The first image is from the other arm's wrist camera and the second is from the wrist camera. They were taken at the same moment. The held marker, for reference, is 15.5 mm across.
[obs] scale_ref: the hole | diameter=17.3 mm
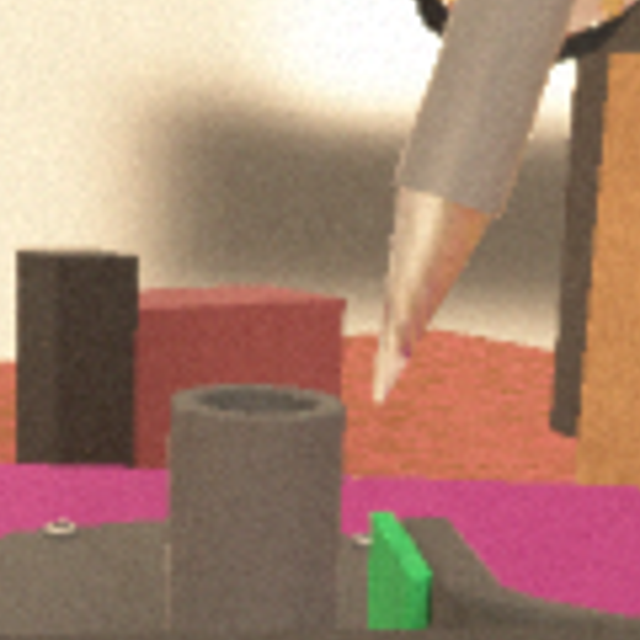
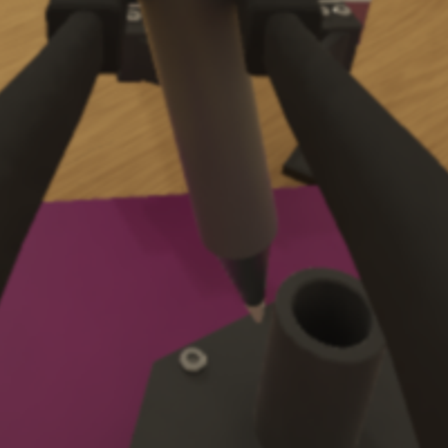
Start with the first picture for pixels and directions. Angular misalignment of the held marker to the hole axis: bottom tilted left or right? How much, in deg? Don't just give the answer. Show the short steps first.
Bottom at (377, 400)
50 mm back along its center line: (497, 53)
If it were straight, that would be at (397, 35)
The difference has a component of 102.0 px right
At about 7.53 px/mm, that's 102.0 / 7.53 = 13.5 mm
Its top leans asin(13.5 / 50) = 16° that way, so its bottom points left
Answer: 16 degrees left
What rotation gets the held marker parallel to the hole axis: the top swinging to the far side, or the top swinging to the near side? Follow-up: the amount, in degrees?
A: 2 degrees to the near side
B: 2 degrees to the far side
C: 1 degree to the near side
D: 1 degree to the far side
A
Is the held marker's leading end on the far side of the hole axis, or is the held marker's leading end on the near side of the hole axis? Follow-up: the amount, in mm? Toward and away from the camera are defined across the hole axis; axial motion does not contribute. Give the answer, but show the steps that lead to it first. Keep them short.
The first picture: bottom at (377, 400), hole at (258, 400)
The second picture: bottom at (258, 319), hole at (332, 311)
Let g be the gap along the axis, d the offset away from the first picture's camera, and s the offset to the right in the first picture
s ≈ 16.7 mm
In the first picture it looks 0.5 mm out along the axis: 0.98 g + 0.19 d - 0.01 s = 0.5
In the second picture it looks -6.5 mm out along the axis: 0.67 g - 0.66 d - 0.33 s = -6.5
Solving: g = 0.3 mm, d = 1.8 mm
Answer: 1.8 mm to the far side
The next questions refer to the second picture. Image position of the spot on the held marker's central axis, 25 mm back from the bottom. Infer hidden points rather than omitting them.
(241, 240)
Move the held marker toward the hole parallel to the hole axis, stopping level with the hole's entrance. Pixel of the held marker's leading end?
(258, 320)
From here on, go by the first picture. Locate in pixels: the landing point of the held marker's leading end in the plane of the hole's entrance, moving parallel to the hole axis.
(377, 403)
